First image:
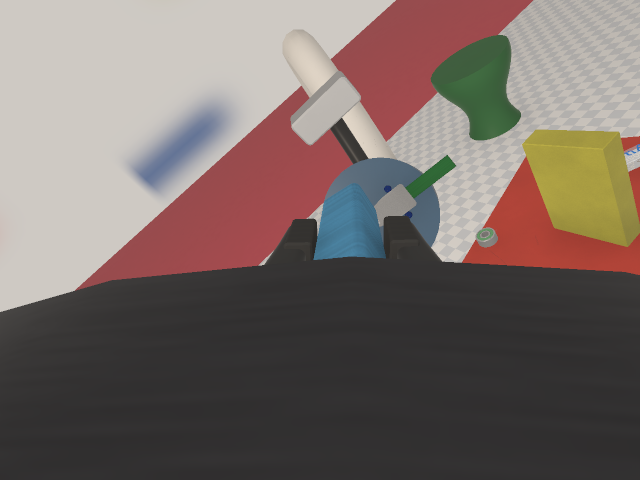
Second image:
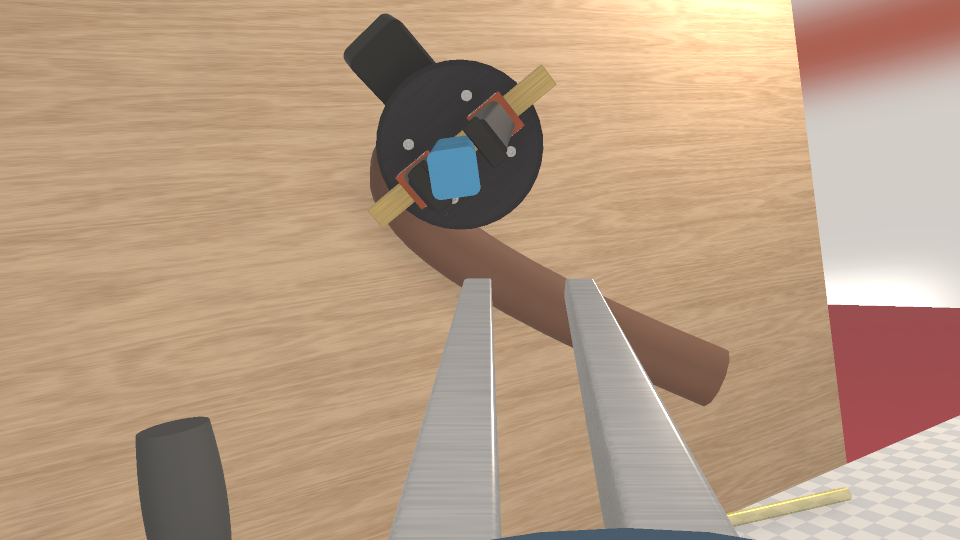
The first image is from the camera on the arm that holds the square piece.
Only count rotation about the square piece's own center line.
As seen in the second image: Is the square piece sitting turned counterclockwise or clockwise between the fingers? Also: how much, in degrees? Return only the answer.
clockwise, 31 deg
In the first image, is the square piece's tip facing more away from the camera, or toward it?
away
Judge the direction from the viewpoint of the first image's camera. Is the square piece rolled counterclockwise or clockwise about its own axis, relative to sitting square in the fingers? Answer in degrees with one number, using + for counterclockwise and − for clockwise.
31
